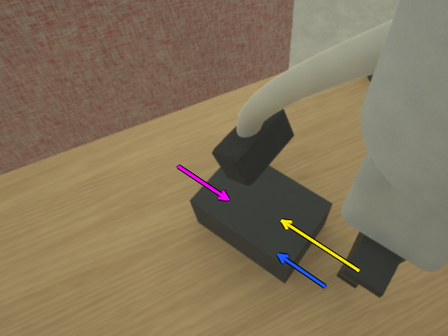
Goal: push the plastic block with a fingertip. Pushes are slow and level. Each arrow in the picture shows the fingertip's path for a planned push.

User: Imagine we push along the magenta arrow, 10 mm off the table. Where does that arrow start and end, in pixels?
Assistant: From [178, 166] to [227, 199]

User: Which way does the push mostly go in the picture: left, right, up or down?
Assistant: right

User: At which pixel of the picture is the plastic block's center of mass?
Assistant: [261, 213]

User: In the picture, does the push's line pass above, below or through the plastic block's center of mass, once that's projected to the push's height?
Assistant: Through it

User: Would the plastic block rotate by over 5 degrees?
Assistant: No
